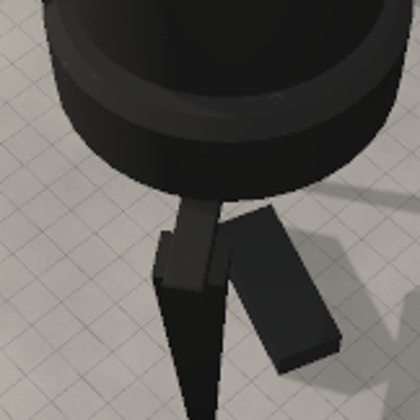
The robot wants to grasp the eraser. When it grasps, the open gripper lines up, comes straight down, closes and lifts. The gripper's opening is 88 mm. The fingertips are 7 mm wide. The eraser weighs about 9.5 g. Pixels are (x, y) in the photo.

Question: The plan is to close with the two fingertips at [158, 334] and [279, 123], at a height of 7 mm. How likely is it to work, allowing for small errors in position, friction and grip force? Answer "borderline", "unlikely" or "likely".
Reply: unlikely
